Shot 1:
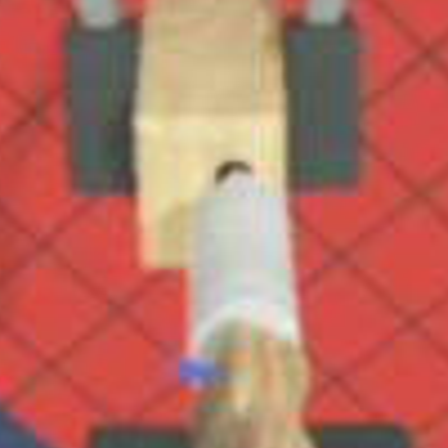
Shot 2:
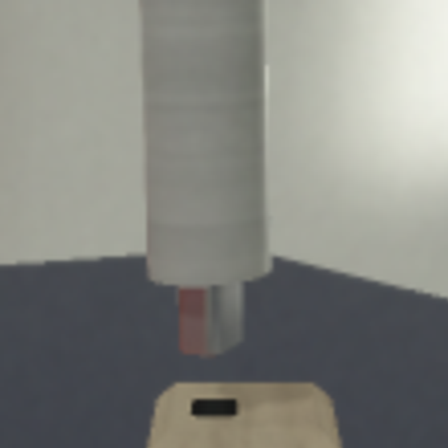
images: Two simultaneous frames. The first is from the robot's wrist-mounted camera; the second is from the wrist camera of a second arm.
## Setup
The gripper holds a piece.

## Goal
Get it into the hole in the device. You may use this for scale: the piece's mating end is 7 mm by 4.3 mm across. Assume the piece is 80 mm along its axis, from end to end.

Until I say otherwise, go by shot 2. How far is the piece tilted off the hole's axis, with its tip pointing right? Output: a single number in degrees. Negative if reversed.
1.0

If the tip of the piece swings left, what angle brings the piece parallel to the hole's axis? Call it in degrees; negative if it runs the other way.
1.0

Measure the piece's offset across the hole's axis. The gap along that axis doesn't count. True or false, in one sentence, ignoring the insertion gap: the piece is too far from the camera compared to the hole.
False, it is not too far from the camera.

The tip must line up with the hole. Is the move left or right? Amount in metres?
0.0003 m right

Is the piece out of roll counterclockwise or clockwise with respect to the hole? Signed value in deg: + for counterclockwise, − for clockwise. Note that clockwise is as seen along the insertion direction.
-23.9

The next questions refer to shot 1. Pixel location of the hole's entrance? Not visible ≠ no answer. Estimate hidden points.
[234, 188]

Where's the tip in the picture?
[236, 196]

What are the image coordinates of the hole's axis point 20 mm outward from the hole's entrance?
[235, 275]

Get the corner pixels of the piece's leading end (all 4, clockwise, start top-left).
[231, 166], [265, 178], [241, 226], [208, 214]

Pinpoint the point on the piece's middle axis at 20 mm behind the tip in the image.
[240, 284]

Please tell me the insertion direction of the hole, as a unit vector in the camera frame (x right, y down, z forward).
[0.02, -0.53, 0.85]

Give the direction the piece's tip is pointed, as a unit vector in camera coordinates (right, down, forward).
[0.01, -0.51, 0.86]

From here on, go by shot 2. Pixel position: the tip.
[211, 346]

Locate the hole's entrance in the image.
[214, 407]

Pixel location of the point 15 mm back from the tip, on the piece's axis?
[207, 187]

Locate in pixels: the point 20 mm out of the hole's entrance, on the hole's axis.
[213, 200]

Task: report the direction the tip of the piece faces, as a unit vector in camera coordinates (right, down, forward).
[0.02, 0.97, 0.25]

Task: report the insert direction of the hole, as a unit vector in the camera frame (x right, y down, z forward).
[0.00, 0.97, 0.23]

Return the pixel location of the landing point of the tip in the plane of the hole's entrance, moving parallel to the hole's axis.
[211, 414]

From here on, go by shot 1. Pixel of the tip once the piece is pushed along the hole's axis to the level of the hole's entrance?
[236, 169]

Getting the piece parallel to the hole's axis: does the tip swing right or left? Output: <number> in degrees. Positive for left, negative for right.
-1.0

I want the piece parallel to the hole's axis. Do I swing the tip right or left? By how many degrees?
1.0° right
